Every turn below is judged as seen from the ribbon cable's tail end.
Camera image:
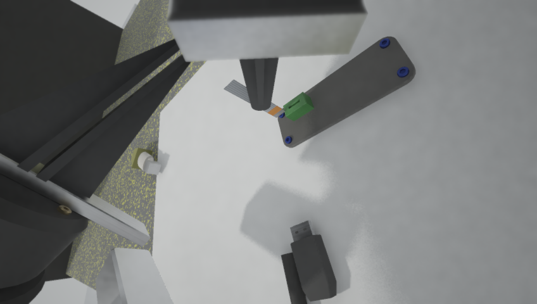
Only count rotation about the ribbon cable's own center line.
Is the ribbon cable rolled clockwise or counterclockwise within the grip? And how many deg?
counterclockwise, 13°
